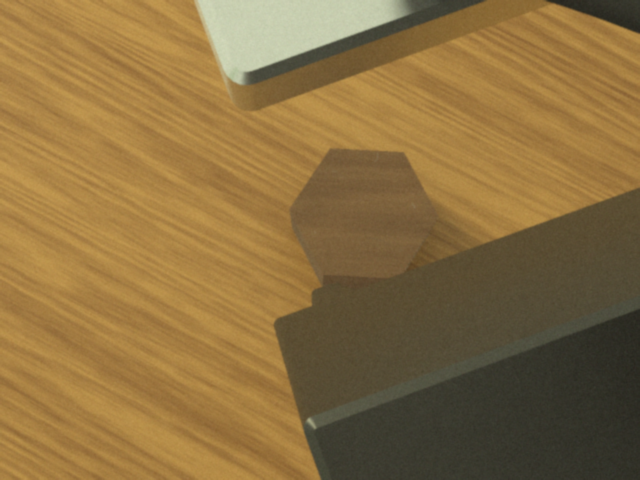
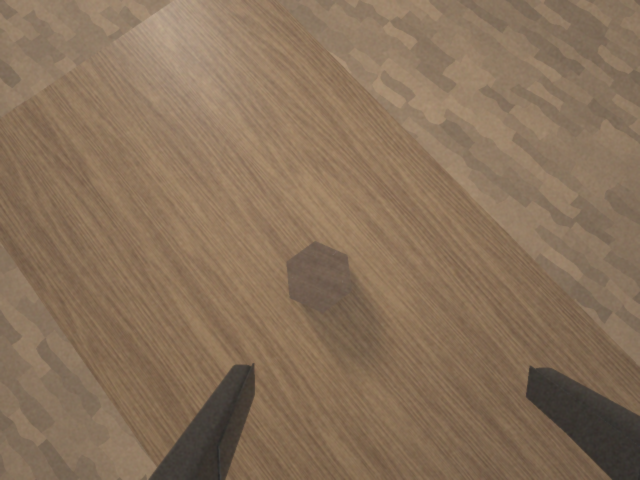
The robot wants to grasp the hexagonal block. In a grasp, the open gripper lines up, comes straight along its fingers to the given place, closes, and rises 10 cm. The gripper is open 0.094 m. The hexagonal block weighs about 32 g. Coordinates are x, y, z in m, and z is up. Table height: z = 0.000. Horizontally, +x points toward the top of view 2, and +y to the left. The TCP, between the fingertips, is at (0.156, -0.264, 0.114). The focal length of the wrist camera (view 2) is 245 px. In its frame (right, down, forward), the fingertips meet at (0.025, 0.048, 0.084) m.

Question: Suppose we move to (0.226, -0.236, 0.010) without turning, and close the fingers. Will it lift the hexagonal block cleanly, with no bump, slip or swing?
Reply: No.

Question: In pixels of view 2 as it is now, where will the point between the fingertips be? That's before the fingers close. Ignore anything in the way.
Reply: (314, 232)

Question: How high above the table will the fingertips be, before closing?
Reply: 0.010 m

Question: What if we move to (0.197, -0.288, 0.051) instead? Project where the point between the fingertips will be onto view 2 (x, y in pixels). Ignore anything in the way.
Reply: (396, 266)

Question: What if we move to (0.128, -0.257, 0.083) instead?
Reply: (358, 416)

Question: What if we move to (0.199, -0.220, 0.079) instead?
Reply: (280, 260)

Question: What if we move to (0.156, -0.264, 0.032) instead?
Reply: (355, 328)

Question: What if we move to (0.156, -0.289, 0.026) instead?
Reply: (389, 326)

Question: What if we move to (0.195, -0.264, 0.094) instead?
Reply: (374, 267)

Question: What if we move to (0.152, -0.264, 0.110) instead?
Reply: (388, 386)

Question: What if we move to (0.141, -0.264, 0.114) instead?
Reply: (393, 425)
